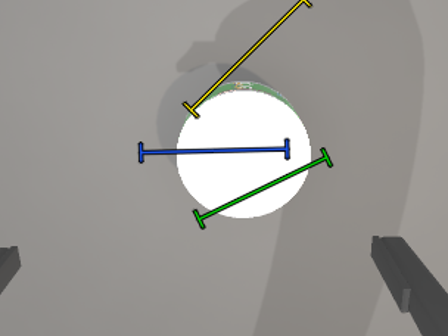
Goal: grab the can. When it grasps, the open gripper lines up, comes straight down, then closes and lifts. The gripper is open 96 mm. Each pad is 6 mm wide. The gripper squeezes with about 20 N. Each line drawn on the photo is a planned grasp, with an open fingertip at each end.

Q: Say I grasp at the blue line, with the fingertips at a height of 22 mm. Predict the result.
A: A finger hits the can on the way in.
